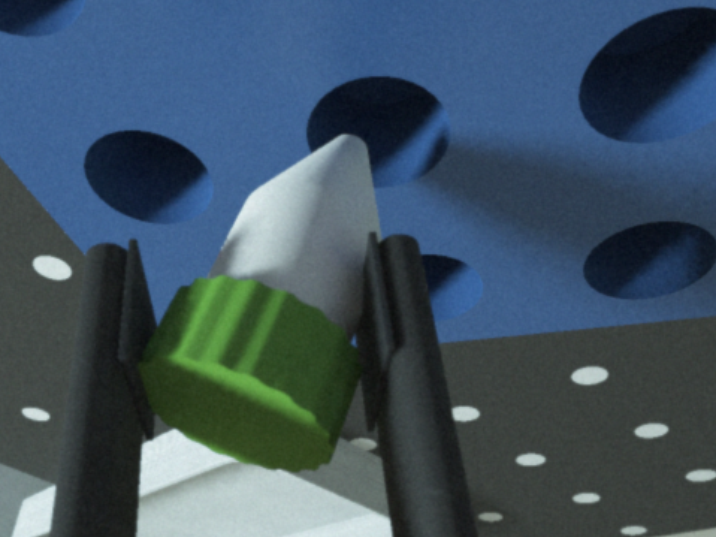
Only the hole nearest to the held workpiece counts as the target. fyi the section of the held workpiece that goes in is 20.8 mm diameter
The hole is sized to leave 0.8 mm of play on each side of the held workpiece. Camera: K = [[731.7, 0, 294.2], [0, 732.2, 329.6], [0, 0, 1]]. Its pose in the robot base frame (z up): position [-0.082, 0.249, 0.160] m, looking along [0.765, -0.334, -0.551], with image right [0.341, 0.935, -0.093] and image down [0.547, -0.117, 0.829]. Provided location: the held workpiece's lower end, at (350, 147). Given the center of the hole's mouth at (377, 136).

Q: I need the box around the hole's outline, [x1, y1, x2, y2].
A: [306, 76, 450, 187]
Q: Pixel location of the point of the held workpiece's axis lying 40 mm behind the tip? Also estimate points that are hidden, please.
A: (257, 359)
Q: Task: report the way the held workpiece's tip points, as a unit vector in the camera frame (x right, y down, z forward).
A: [0.33, -0.79, 0.51]
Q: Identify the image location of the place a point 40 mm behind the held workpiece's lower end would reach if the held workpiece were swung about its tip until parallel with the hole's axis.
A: (334, 371)
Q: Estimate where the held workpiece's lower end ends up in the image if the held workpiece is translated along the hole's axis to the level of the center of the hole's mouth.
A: (351, 134)
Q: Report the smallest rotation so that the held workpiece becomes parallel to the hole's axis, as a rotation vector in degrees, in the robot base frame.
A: [-14, 4, 0]
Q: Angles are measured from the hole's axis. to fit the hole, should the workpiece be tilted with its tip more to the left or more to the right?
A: left
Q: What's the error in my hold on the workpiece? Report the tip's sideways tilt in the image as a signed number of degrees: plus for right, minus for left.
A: 14°
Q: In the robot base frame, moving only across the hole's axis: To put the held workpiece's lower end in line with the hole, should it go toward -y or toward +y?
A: +y
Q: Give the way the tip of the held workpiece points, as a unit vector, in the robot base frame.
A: [0.07, 0.23, -0.97]
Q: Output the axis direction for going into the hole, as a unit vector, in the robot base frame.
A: [0.00, 0.00, -1.00]
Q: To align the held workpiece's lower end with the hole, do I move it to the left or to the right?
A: right
